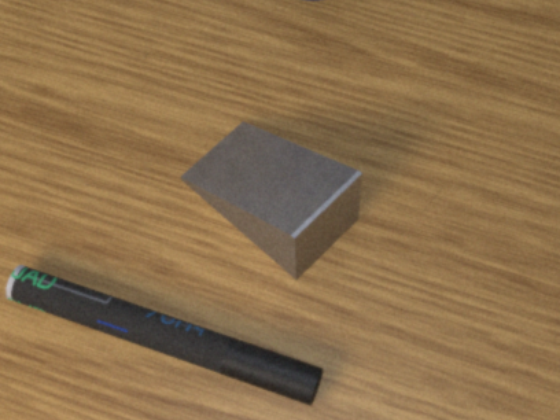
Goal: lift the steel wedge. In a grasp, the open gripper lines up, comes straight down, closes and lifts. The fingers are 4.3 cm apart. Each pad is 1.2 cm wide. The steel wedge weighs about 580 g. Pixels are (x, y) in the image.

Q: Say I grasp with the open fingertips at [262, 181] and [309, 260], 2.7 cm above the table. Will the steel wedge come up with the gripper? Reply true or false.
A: false
